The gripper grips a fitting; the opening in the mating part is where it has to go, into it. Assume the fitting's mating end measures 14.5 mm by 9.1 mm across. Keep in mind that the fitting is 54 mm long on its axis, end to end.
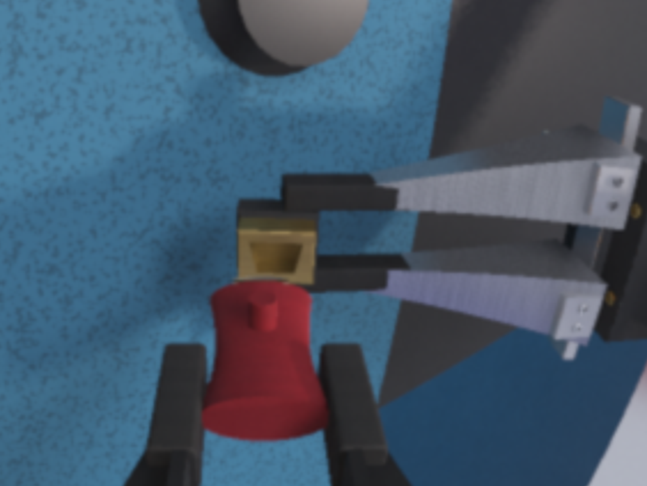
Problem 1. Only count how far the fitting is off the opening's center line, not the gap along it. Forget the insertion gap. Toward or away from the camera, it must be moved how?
Toward the camera
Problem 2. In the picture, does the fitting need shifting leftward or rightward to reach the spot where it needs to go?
It needs shifting rightward.
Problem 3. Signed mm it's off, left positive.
3.8 mm
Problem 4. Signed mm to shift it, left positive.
-3.8 mm
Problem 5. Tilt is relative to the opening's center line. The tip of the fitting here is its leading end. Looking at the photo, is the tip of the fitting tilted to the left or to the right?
To the left.
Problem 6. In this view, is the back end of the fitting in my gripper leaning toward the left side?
No
